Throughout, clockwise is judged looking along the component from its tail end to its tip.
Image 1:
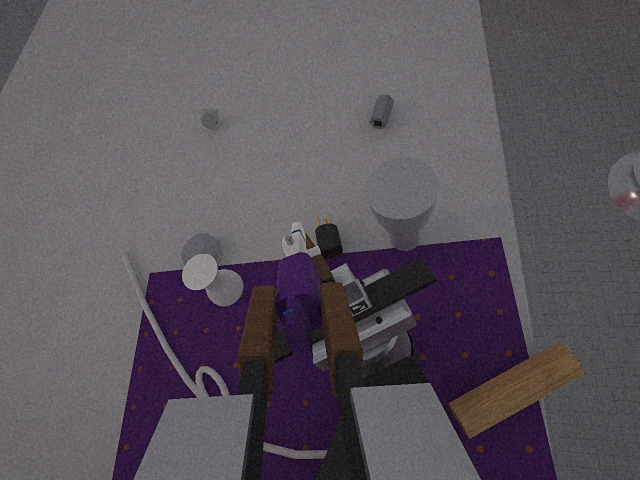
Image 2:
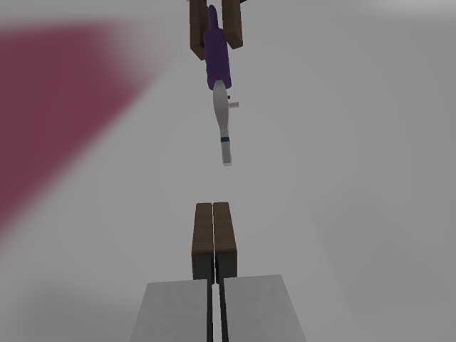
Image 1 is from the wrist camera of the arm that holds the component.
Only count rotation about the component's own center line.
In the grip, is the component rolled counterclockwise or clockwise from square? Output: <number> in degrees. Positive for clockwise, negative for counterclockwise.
-20
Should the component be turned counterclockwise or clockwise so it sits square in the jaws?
Clockwise
